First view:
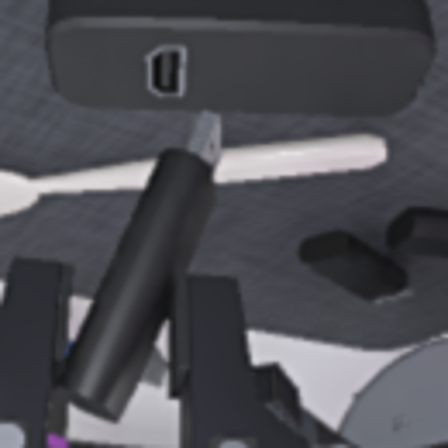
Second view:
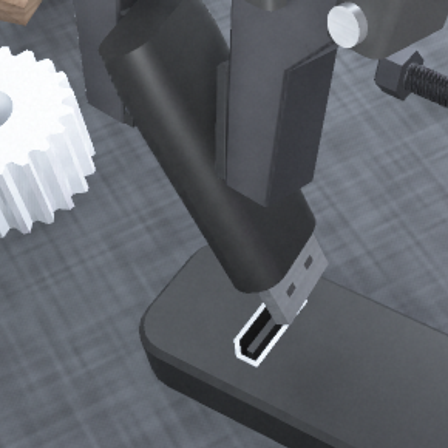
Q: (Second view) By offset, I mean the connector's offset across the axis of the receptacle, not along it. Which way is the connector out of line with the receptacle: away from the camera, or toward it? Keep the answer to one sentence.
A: It is out of line toward the camera.
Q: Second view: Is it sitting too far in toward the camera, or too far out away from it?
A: Too far in toward the camera
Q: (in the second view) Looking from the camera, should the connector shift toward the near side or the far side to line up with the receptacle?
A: Far side
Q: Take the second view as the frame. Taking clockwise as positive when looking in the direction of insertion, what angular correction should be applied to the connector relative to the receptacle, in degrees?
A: 7°
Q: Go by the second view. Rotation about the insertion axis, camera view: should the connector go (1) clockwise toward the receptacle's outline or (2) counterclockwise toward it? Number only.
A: 1
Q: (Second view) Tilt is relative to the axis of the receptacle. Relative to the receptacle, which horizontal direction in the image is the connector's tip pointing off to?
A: Right
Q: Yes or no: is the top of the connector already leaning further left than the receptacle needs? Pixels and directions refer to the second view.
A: yes
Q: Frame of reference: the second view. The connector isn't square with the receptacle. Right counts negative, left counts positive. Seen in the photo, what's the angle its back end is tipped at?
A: 15°
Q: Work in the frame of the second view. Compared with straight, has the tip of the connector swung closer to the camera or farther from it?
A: closer
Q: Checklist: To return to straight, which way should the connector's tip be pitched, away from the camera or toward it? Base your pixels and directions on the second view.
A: The tip should be pitched 14° away from the camera.
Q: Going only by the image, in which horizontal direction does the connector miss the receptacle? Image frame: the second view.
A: Rightward
